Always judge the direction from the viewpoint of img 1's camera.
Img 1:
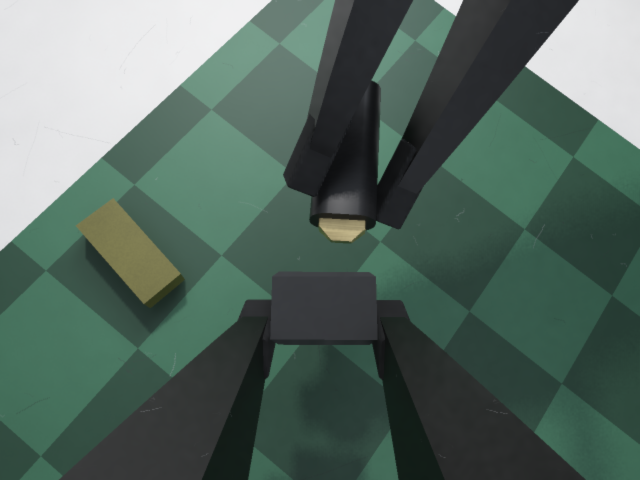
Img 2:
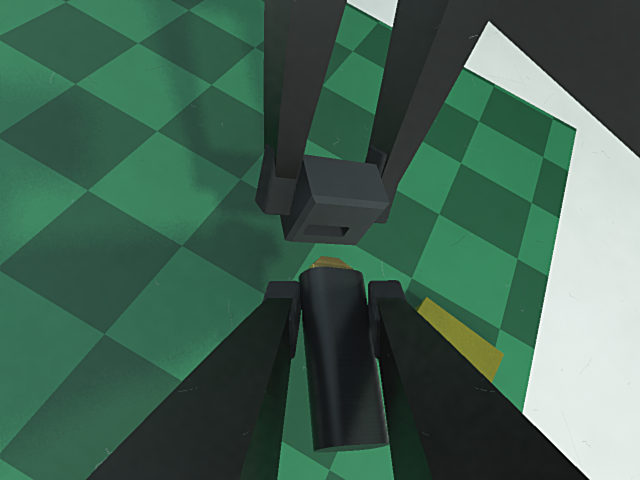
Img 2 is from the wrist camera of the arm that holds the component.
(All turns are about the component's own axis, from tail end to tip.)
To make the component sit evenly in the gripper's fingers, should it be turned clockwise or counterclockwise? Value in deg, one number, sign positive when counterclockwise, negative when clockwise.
-27
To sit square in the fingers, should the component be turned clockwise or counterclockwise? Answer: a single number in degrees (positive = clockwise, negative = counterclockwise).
27
